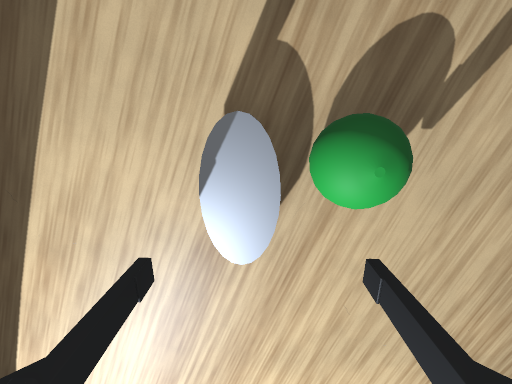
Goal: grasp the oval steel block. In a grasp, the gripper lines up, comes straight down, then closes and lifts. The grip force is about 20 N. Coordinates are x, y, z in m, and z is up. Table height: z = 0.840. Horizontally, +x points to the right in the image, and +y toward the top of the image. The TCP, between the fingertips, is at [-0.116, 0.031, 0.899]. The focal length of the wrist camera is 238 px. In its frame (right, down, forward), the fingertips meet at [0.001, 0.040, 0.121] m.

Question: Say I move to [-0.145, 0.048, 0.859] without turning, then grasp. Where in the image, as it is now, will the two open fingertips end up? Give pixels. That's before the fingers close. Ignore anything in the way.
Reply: [131, 210] and [296, 210]

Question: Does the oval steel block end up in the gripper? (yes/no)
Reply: yes

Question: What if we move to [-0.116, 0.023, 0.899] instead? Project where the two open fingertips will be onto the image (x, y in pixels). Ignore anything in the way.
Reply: [155, 282] and [361, 283]

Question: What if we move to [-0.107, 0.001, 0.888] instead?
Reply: [181, 302] and [363, 304]

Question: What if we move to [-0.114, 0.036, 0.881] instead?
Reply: [167, 243] and [354, 244]

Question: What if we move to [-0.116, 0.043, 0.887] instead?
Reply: [159, 237] and [357, 238]
